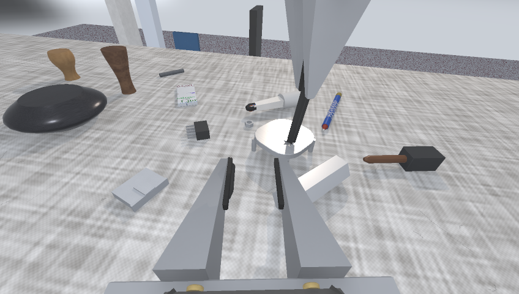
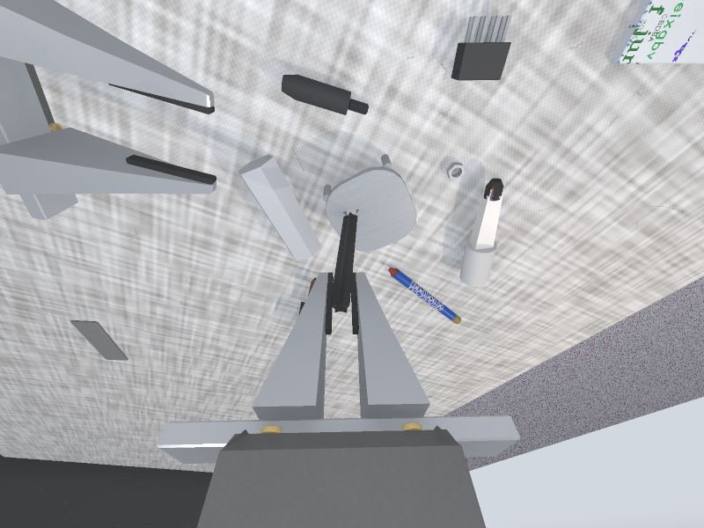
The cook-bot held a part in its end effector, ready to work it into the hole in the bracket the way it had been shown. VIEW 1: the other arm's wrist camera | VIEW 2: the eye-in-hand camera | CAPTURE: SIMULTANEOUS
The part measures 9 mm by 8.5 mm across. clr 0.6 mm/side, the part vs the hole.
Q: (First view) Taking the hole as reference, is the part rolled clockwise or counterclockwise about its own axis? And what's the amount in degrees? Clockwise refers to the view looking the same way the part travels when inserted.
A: clockwise, 5 deg
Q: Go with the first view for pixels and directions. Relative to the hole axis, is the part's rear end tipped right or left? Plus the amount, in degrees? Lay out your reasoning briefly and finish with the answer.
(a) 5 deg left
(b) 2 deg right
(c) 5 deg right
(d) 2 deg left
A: Tip at (290, 141)
30 mm back along its center line: (298, 116)
If it were straight, that would be at (295, 114)
The difference has a component of 3.3 px right
At about 1.16 px/mm, that's 3.3 / 1.16 = 2.8 mm
Its rear end leans asin(2.8 / 30) = 5° that way, so its tip points left
Answer: c
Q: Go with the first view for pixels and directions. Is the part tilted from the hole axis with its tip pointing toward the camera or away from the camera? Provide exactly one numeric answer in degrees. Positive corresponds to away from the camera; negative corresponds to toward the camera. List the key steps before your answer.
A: Tip at (290, 141)
30 mm back along its center line: (298, 116)
If it were straight, that would be at (295, 114)
The difference has a component of 0.9 px toward the camera
At about 0.58 px/mm, that's 0.9 / 0.58 = 1.6 mm
Its rear end leans asin(1.6 / 30) = 3° that way, so its tip points away from the camera
Answer: 3
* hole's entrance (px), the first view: (288, 142)
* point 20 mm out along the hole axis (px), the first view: (291, 125)
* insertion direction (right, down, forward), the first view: [-0.05, 0.77, 0.63]
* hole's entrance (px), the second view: (351, 213)
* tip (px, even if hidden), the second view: (350, 217)
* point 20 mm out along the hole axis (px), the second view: (352, 230)
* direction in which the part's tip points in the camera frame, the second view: [0.07, -0.68, 0.73]
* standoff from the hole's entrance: 1.4 mm
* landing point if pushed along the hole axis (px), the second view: (350, 216)
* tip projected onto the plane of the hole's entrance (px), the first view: (290, 142)
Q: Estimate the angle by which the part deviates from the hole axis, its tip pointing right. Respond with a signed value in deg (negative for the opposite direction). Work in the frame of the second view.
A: 5
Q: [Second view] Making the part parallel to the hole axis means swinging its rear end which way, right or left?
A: right
